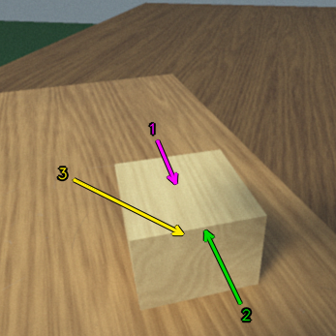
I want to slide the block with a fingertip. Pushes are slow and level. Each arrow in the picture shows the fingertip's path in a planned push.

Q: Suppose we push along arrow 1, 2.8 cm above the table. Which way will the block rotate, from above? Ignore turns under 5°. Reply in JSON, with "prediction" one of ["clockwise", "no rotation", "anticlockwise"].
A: {"prediction": "no rotation"}
